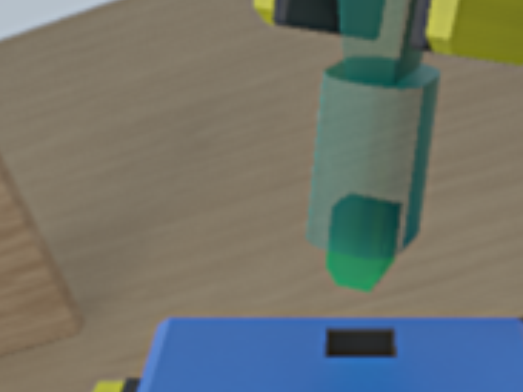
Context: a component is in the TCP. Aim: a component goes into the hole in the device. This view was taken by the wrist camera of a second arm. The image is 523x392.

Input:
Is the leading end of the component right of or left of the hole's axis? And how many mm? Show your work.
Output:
Tip at (358, 283), hole at (360, 342)
Gap along the axis ≈ 3.2 mm
Pushed straight in, it lands at (358, 313)
Its miss has a component of 2.7 px left
Scale that way ≈ 10.29 px/mm
Offset = 2.7 / 10.29 = 0.3 mm
Answer: 0.3 mm left
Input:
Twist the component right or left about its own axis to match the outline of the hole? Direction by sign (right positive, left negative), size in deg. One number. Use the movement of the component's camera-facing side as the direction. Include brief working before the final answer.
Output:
Across its tip, its midline runs from (341, 280) to (374, 287)
Matched to the hole, that would run from (341, 282) to (375, 285)
So it's rolled about 18° left
Answer: 18
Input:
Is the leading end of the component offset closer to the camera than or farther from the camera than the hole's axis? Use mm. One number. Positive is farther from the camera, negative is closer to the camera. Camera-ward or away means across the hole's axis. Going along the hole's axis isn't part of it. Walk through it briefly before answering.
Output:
Tip at (358, 283), hole at (360, 342)
Gap along the axis ≈ 3.2 mm
Pushed straight in, it lands at (358, 313)
Its miss has a component of 28.8 px farther from the camera
Scale that way ≈ 4.05 px/mm
Offset = 28.8 / 4.05 = 7.1 mm
Answer: 7.1
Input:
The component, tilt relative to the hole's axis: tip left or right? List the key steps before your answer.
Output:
Tip at (358, 283)
20 mm back along its center line: (381, 85)
If it were straight, that would be at (358, 84)
The difference has a component of 22.8 px right
At about 10.7 px/mm, that's 22.8 / 10.7 = 2.1 mm
Its rear end leans asin(2.1 / 20) = 6° that way, so its tip points left
Answer: left
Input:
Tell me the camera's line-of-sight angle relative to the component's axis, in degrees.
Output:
69
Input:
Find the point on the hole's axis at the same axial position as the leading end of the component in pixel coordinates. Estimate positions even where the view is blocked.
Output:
(360, 311)
